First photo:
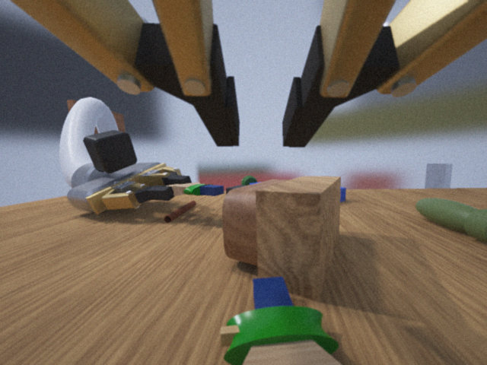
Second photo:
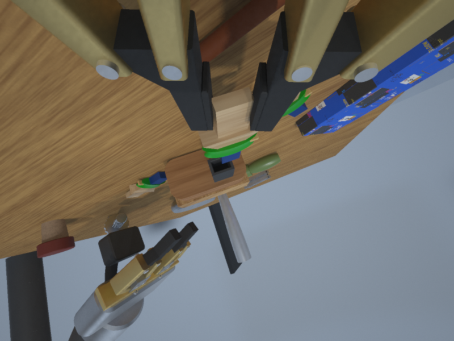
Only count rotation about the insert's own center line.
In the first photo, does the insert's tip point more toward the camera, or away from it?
Toward

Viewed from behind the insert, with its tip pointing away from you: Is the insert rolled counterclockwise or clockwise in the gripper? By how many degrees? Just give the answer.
Counterclockwise, 20°

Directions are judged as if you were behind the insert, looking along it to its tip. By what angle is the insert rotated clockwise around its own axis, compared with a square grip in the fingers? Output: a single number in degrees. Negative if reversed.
-20

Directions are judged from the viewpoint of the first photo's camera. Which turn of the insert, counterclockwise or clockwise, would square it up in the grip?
Counterclockwise
